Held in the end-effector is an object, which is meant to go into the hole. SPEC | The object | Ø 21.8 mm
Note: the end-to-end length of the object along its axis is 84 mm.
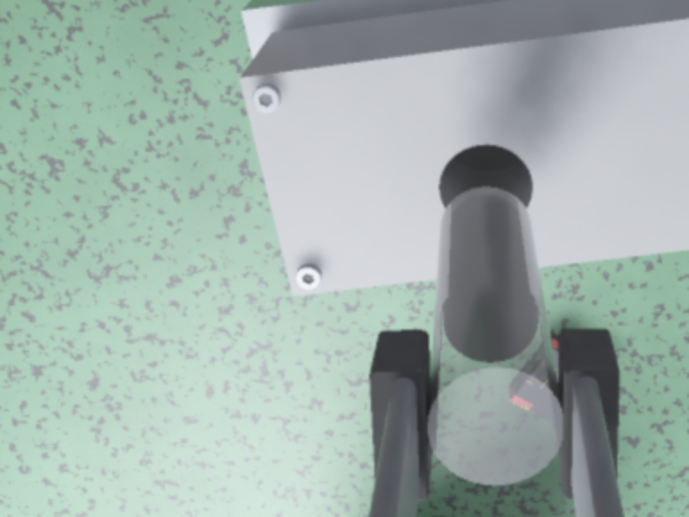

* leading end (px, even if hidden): (485, 228)
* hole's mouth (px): (485, 188)
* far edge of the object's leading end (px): (485, 266)
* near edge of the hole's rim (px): (486, 144)
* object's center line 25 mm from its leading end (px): (488, 273)
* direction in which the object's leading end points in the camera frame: [-0.01, -0.34, 0.94]
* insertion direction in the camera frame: [0.01, -0.41, 0.91]
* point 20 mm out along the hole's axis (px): (485, 224)
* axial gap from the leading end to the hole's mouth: 1.23 cm
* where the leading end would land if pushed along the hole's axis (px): (485, 206)
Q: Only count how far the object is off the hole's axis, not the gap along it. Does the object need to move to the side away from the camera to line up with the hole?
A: No
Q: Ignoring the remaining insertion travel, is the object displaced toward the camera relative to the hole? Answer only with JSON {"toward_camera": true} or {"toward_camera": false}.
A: {"toward_camera": false}
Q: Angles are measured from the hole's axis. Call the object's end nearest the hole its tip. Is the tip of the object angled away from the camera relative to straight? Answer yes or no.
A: yes
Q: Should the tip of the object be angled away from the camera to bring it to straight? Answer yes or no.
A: no
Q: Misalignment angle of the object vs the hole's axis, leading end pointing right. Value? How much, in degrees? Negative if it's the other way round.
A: -1
